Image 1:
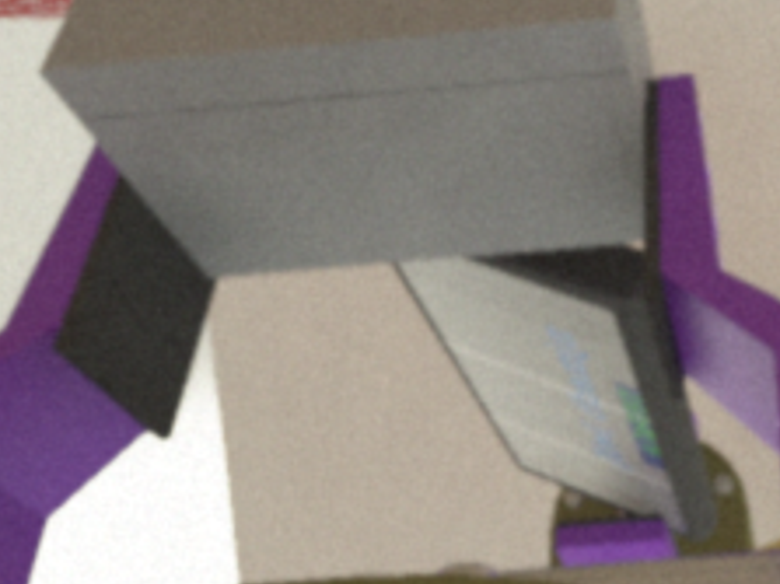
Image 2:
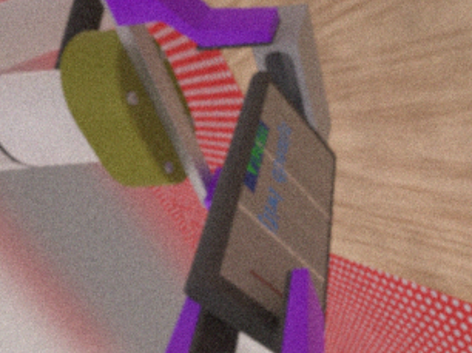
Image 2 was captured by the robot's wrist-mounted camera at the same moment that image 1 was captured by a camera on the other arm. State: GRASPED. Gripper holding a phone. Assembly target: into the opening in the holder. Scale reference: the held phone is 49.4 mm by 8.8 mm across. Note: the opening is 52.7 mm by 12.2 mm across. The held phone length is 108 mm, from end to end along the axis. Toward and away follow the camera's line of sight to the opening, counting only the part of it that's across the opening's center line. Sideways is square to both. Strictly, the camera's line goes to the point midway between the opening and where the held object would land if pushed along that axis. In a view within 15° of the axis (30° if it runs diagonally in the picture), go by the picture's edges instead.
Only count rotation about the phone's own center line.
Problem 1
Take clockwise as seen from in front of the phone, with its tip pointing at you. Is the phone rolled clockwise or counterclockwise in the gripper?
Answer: clockwise
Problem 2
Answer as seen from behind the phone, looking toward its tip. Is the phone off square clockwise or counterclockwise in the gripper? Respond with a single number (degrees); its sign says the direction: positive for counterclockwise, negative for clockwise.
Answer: +26.2
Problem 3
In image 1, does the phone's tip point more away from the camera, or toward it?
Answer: toward
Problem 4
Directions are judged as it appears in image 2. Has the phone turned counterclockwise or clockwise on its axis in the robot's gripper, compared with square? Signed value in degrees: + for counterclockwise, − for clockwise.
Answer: +26.2
